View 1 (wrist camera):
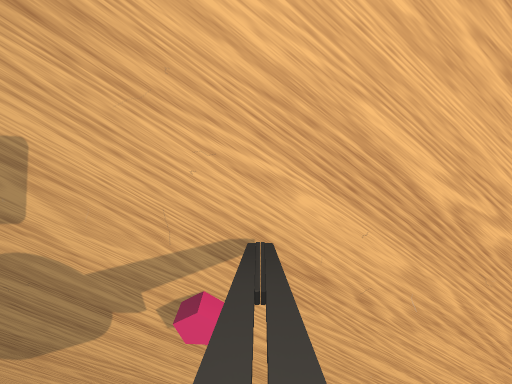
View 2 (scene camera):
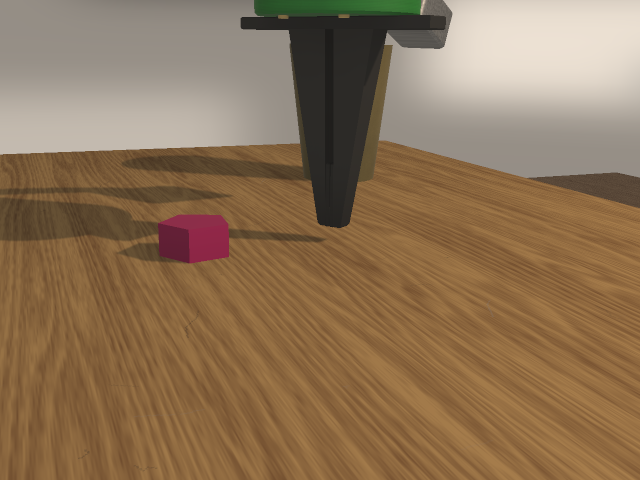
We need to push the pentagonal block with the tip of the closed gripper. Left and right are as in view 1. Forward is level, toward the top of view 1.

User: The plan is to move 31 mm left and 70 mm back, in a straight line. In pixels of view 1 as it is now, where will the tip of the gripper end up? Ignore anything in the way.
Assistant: (215, 327)

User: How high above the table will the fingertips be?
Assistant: 8 mm

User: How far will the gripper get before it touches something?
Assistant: About 52 mm
